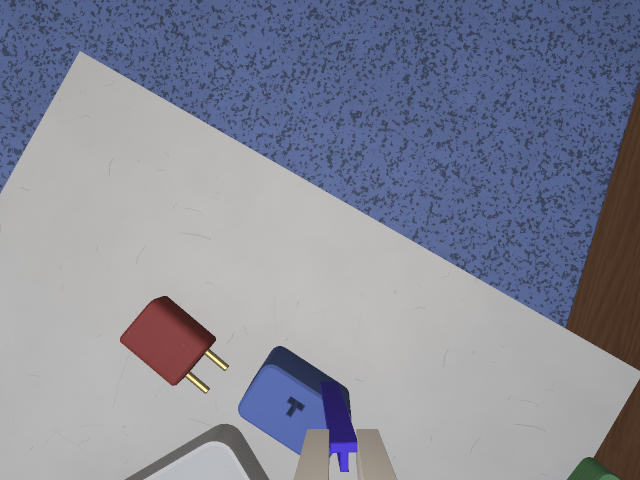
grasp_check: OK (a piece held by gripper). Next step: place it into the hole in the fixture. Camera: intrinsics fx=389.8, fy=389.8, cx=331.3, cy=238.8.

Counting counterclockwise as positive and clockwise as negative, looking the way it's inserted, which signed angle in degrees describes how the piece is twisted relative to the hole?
33°
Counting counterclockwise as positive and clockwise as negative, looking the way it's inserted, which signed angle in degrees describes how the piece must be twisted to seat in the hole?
-33°
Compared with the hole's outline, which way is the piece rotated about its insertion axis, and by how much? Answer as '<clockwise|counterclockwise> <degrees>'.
counterclockwise 33
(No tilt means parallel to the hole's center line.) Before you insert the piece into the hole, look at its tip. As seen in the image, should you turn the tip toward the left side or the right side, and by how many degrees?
The right side, 3 degrees
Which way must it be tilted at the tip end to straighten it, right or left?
right
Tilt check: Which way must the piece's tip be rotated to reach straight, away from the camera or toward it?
The tip must be rotated 8° toward the camera.
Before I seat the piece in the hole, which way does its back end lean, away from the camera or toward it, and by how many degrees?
Toward the camera, by 8 degrees.
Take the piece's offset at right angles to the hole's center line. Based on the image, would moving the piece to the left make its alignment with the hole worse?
No
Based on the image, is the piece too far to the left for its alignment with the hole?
No
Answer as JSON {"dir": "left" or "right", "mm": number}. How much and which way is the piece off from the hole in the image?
{"dir": "right", "mm": 18.4}
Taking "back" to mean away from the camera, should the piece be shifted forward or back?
back
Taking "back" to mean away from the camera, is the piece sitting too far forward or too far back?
too far forward
